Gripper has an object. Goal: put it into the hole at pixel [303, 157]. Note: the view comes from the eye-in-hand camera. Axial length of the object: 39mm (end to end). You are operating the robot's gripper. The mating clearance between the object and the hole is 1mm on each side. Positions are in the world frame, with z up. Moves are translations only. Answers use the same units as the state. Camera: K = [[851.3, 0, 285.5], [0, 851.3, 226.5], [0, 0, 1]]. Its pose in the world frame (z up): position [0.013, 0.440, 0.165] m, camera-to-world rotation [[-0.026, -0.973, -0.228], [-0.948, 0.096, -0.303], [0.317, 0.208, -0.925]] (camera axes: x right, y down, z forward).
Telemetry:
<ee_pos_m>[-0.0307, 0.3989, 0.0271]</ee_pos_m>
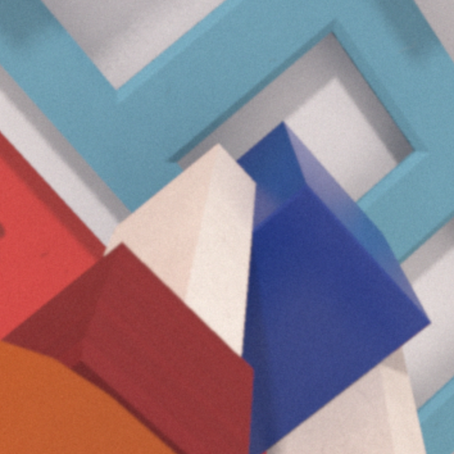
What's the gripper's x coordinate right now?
-0.0307
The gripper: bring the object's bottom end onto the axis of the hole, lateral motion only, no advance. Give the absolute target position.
[-0.0162, 0.3848, 0.0271]
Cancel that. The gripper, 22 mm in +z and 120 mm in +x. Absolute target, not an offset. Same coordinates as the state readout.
[0.0893, 0.3989, 0.0491]
